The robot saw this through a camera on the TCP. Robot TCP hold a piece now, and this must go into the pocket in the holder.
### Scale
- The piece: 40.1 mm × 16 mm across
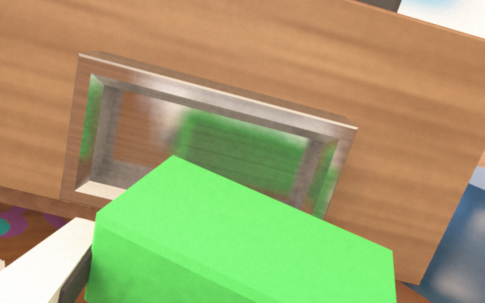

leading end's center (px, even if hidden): (263, 233)
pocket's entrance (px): (203, 165)
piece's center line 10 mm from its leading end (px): (247, 267)
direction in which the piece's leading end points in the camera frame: [0.31, -0.35, 0.89]
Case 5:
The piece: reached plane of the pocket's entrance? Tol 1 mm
no
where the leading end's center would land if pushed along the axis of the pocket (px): (261, 207)
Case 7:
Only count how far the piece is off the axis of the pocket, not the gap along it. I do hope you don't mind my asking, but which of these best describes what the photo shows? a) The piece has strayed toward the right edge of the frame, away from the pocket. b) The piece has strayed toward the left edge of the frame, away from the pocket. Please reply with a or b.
a
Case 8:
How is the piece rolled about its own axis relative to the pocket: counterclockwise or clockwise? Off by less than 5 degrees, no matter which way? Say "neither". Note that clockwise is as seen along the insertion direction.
neither
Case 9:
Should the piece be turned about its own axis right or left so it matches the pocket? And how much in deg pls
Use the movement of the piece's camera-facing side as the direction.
3 degrees left
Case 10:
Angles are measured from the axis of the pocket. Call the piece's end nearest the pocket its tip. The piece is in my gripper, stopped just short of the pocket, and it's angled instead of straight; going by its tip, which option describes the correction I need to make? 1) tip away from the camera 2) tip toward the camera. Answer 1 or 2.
1
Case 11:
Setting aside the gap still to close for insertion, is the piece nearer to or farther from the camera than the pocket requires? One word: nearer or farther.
farther
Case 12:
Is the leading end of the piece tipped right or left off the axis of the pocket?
right
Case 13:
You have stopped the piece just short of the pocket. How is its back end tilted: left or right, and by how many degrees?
Left, 17°
